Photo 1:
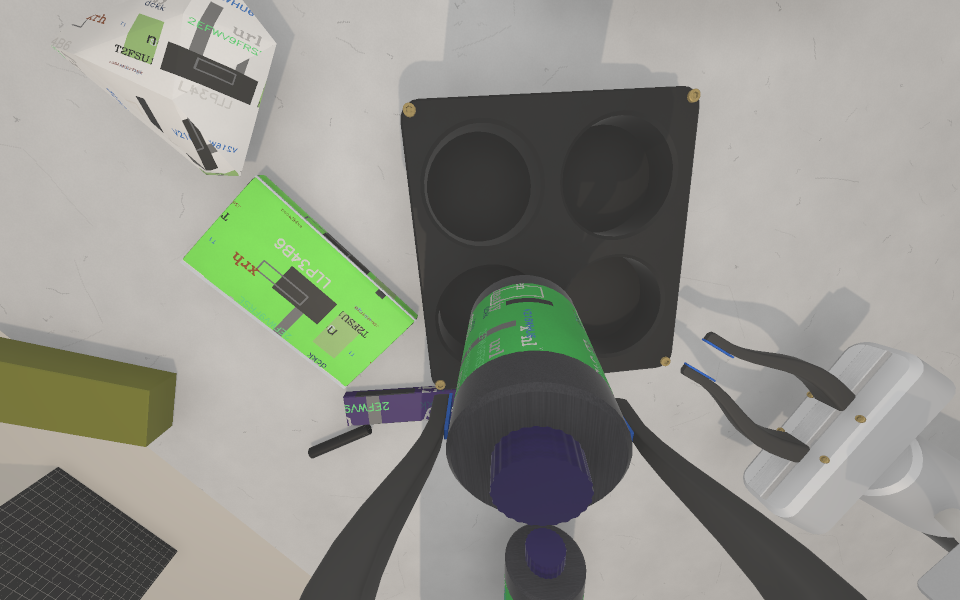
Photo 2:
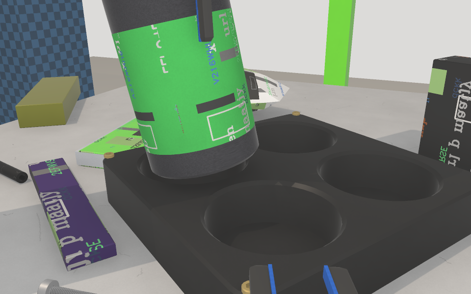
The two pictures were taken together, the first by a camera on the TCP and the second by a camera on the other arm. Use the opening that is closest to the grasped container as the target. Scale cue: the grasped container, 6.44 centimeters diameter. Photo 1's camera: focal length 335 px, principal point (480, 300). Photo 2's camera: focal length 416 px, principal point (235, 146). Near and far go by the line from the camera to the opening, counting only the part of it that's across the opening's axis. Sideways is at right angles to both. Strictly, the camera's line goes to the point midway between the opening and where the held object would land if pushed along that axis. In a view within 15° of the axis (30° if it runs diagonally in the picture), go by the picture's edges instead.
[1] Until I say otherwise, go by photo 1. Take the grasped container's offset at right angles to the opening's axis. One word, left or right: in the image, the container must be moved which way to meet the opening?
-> left
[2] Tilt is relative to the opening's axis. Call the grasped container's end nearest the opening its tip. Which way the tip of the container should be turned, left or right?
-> It should be turned to the left.
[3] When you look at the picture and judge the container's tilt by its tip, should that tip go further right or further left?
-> The tip should go further left.
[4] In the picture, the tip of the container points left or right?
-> right
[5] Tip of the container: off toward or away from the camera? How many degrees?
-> Toward, 4°
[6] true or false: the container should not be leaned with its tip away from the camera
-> false
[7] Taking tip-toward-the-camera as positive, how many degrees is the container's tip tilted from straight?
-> 4 degrees
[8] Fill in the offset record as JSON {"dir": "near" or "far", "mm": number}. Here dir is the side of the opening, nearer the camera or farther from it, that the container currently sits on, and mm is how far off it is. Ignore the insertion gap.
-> {"dir": "far", "mm": 7.7}
